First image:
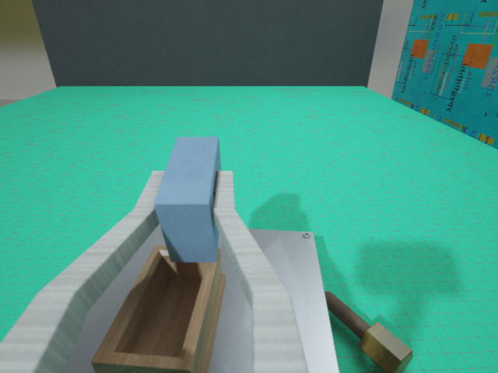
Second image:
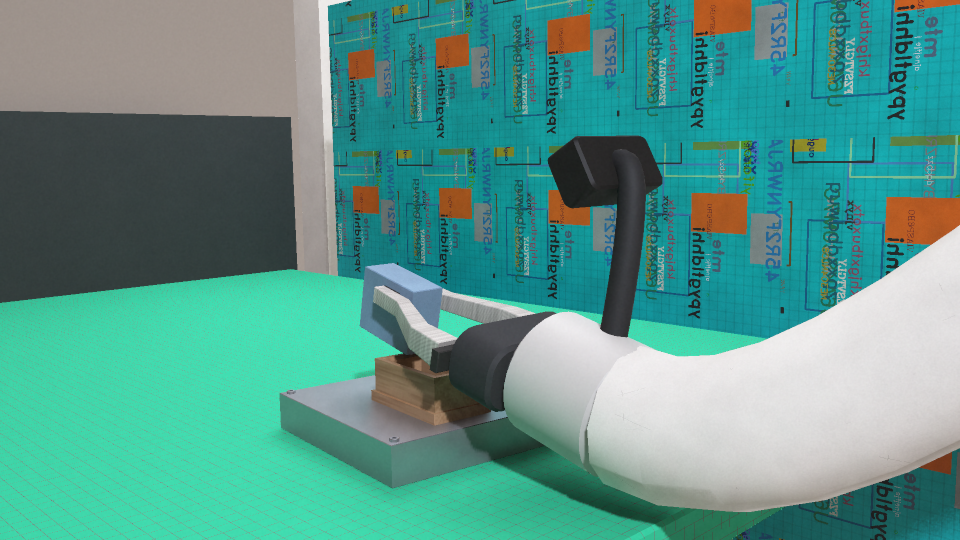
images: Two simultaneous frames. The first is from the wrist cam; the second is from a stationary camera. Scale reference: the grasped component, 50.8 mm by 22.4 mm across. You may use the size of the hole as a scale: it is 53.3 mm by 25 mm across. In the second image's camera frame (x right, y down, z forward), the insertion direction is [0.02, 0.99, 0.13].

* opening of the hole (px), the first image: [168, 294]
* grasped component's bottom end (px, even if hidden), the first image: [200, 224]
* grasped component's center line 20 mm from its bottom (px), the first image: [195, 198]
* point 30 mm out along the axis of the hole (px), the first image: [159, 240]
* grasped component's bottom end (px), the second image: [396, 338]
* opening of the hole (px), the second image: [428, 362]
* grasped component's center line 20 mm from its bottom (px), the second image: [399, 308]
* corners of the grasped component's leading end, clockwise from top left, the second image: [360, 326], [387, 322], [434, 349], [406, 355]
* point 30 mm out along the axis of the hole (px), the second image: [427, 313]
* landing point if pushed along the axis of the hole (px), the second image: [397, 349]
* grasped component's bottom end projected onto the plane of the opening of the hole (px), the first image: [201, 235]

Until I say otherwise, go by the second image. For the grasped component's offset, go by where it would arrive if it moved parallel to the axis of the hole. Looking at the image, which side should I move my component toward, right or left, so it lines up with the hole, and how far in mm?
Right, 19 mm

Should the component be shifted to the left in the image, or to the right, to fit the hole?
It should be shifted to the right.

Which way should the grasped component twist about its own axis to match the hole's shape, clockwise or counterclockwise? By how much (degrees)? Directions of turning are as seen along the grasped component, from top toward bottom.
4° clockwise

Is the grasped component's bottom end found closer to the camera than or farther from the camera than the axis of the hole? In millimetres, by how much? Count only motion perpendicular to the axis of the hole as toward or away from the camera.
39 mm farther

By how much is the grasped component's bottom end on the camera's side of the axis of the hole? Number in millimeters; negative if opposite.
-39

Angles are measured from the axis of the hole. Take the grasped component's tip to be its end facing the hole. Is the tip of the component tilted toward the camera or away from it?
away

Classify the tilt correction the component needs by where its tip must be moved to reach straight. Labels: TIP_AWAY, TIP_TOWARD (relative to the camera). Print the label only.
TIP_TOWARD
